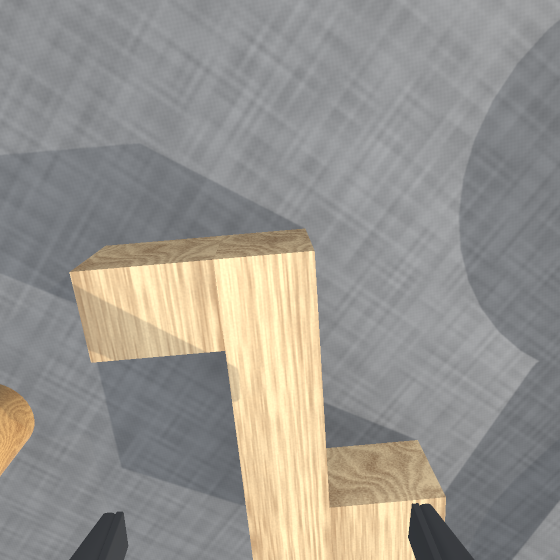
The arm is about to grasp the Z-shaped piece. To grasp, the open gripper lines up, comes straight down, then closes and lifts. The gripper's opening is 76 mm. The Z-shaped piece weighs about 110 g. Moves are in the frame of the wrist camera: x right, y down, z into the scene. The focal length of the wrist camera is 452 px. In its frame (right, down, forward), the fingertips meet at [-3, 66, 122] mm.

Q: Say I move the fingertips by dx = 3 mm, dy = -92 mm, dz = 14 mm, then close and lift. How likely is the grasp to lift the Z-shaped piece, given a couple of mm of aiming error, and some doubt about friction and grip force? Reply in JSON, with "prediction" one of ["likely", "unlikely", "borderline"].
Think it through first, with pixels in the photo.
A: Open fingertips: [152, 192] and [405, 190]
Their height above the table: 16 mm
Way in: clear.
Between the pads: nothing. They close 9 mm to the side of it.
Answer: {"prediction": "unlikely"}
